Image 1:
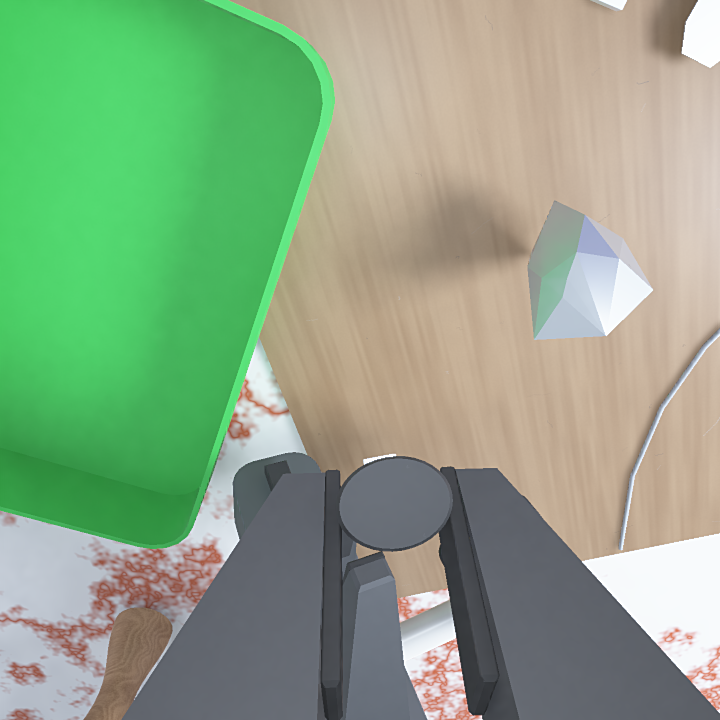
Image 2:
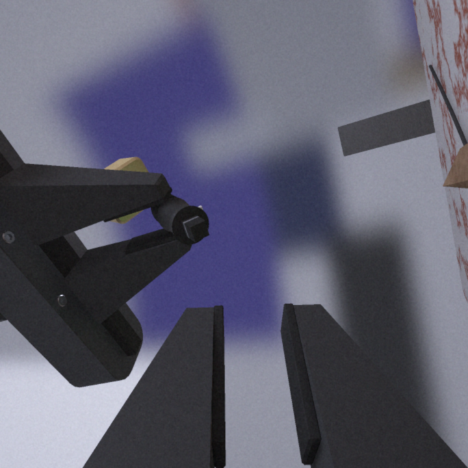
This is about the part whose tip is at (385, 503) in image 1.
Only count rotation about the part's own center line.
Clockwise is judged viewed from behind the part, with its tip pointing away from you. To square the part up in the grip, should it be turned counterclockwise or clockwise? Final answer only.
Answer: clockwise
